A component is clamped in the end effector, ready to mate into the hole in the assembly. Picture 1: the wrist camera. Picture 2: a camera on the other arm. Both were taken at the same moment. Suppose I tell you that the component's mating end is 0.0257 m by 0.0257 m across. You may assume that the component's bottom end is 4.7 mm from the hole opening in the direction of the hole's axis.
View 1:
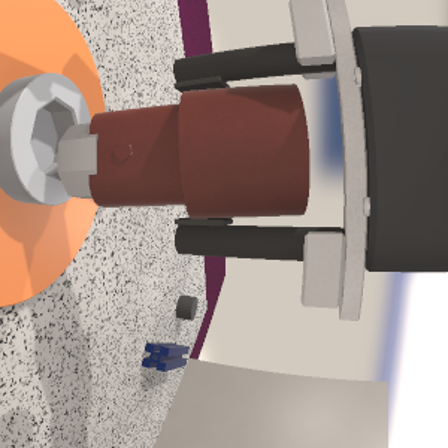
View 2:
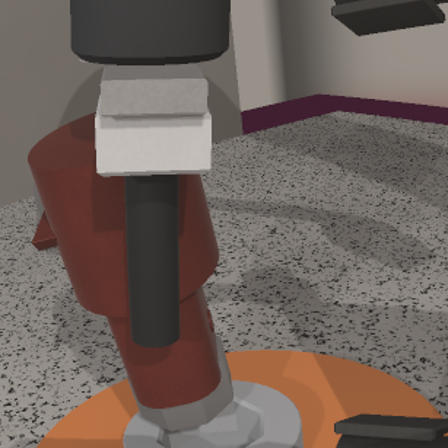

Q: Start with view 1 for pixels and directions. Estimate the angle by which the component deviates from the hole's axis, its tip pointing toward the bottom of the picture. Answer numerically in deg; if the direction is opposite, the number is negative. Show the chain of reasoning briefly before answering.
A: Tip at [74, 163]
50 mm back along its center line: [213, 153]
If it were straight, that would be at [210, 167]
The difference has a component of 14.3 px toward the top of the picture
At about 3.15 px/mm, that's 14.3 / 3.15 = 4.5 mm
Its back end leans asin(4.5 / 50) = 5° that way, so its tip points toward the bottom of the picture
Answer: +5
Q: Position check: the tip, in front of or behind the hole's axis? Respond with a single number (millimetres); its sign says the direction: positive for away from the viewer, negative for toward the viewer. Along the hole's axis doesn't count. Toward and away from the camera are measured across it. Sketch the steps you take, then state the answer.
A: View 1: tip at [74, 163], hole at [58, 139]
View 2: tip at [188, 398], hole at [211, 426]
Let g be the gap along the axis, d the offset away from view 1's camera, and s the offset downward in view 1
s ≈ 8.8 mm
In view 1 it looks 5.9 mm out along the axis: 0.79 g + 0.61 d - 0.03 s = 5.9
In view 2 it looks -5.1 mm across the axis (right is positive): -0.99 d - 0.14 s = -5.1
Solving: g = 4.8 mm, d = 3.9 mm
Answer: +3.9
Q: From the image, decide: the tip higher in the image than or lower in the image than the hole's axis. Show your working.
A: Tip at [74, 163], hole at [58, 139]
Gap along the axis ≈ 4.7 mm
Pushed straight in, it lands at [64, 162]
Its miss has a component of 23.9 px toward the bottom of the picture
Scale that way ≈ 2.71 px/mm
Offset = 23.9 / 2.71 = 8.8 mm
Answer: Lower
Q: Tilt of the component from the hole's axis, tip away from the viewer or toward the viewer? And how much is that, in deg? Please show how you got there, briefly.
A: If it were straight, the component would be seen about 55° from end-on
It's seen about 62° from end-on
Its back end leans 62 - 55 = 7° away from the viewer, so its tip points toward the viewer
Answer: 7° toward
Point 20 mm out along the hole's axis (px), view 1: [105, 138]
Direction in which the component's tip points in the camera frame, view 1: [-0.96, 0.04, 0.28]
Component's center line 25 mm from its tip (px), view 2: [164, 325]
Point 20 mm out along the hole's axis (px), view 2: [201, 362]
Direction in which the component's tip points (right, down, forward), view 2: [0.18, 0.82, 0.54]
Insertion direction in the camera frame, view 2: [0.09, 0.90, 0.43]
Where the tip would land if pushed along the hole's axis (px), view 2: [190, 412]
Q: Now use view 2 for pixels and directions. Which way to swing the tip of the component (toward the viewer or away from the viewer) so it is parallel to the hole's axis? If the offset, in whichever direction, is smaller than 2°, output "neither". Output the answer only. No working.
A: Toward
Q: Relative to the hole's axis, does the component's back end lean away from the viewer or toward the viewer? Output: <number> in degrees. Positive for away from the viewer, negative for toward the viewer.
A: -6
